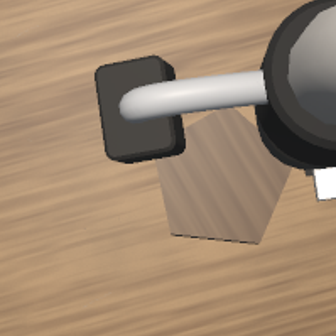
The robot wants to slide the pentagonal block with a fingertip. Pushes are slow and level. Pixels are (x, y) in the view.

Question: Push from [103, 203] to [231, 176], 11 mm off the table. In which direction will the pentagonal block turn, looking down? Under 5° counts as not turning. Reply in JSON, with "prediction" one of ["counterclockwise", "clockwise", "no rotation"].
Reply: {"prediction": "no rotation"}
